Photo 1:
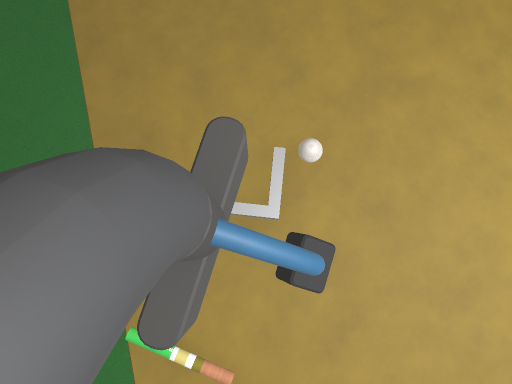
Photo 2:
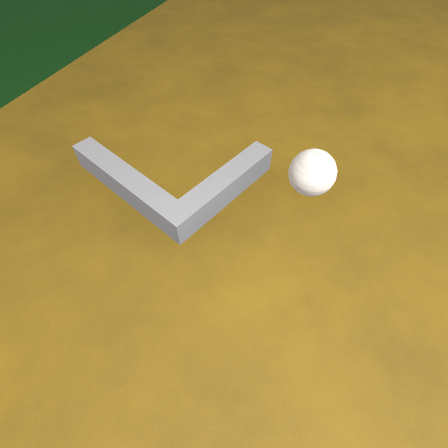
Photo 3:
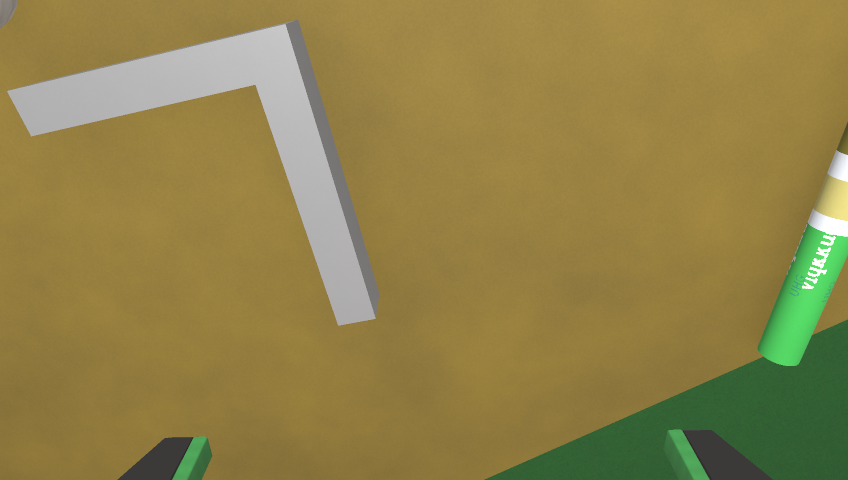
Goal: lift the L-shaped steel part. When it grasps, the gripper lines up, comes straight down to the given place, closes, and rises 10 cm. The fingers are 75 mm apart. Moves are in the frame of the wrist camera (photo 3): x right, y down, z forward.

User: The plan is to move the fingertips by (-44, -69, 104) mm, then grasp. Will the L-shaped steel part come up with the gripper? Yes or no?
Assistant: Yes
